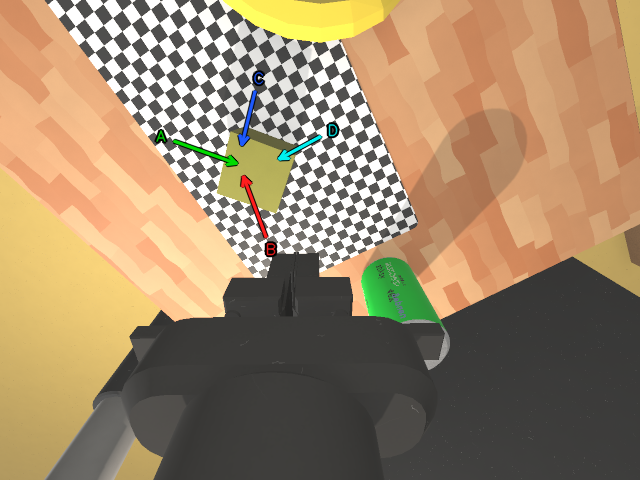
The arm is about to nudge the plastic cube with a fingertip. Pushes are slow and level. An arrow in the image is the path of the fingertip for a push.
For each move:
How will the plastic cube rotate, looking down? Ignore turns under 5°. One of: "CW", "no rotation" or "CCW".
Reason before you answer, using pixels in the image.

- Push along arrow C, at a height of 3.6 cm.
Center of mass: [260, 168]
Path: [254, 91] to [242, 144]
Looking along the push, its line passes 2.1 cm right of the center of mass.
Pushing on the right turns it counterclockwise.
Answer: CCW
